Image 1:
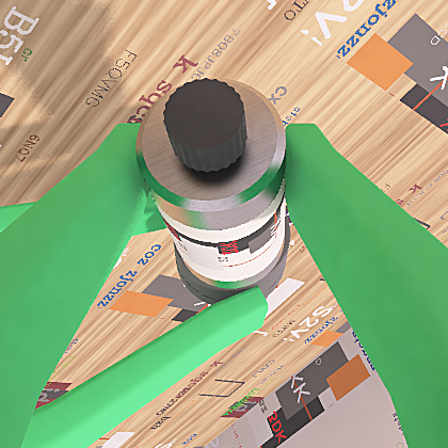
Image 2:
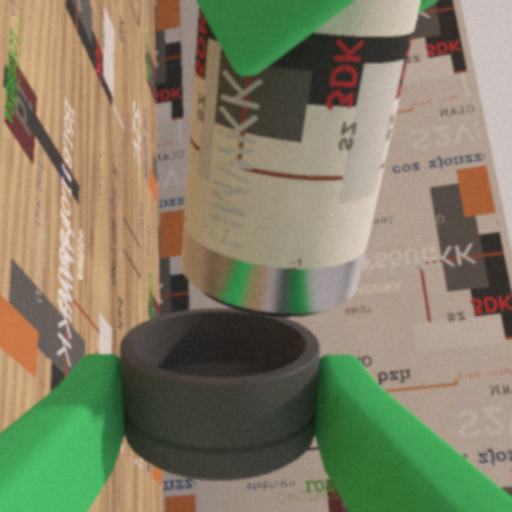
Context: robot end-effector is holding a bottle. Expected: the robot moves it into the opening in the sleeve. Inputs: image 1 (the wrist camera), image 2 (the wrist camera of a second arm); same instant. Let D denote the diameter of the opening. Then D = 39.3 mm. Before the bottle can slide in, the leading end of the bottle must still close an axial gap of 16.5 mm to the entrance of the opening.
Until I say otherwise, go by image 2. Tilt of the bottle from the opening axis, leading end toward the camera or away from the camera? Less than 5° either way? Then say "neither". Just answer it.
Away

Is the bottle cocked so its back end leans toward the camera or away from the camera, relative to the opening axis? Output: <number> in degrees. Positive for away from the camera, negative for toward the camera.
-8

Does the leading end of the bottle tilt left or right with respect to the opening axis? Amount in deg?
Left, 6°

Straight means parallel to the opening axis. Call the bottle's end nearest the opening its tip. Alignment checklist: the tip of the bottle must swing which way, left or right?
right

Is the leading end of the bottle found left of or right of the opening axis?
Right

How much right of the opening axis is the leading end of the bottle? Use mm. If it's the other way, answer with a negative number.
10.4

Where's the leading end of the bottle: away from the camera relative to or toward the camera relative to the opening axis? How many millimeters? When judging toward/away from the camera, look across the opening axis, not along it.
Toward, 5.1 mm

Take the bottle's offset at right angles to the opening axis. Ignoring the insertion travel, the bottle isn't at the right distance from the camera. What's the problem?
It's too close to the camera.
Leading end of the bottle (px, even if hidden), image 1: [231, 237]
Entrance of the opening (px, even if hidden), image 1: [231, 230]
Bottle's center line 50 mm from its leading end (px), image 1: [218, 179]
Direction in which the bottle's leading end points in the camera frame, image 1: [0.10, 0.45, 0.89]
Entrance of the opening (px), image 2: [219, 341]
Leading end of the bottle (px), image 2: [268, 278]
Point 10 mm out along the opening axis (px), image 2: [220, 299]
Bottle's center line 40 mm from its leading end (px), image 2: [297, 79]
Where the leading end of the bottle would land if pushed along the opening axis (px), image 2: [266, 350]
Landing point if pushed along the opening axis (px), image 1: [230, 257]
